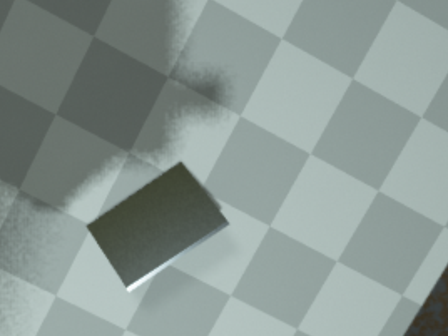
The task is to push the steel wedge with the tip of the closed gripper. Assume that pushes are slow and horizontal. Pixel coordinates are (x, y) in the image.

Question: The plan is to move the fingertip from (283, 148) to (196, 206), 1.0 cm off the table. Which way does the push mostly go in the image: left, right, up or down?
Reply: left

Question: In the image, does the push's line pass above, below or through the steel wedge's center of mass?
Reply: Through it

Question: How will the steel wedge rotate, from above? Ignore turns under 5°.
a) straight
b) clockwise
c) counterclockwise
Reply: a
